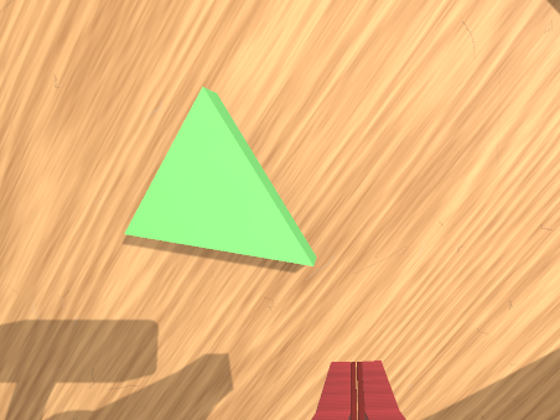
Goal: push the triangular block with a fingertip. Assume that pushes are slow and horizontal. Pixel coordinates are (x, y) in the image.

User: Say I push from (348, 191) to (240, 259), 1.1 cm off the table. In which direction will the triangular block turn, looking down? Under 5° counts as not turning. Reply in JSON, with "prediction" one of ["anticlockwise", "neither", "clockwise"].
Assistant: {"prediction": "clockwise"}
